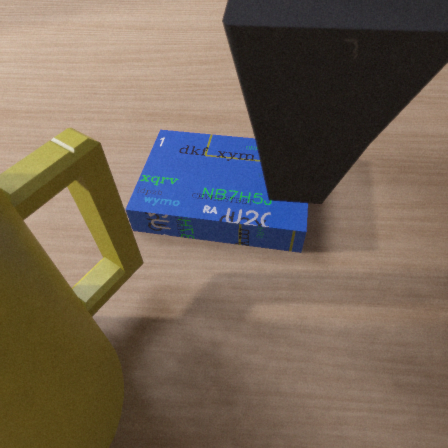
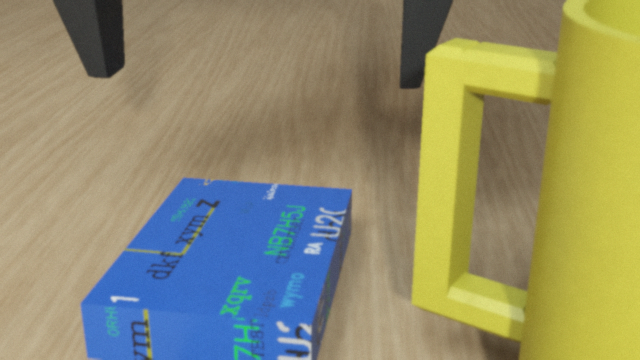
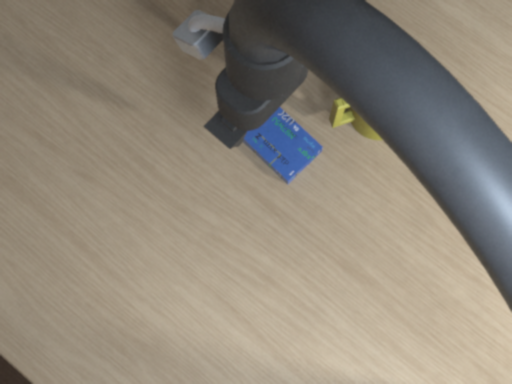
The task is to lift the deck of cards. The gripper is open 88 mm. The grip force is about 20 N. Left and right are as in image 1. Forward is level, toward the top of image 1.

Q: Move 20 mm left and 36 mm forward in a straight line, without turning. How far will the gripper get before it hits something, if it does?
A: All the way
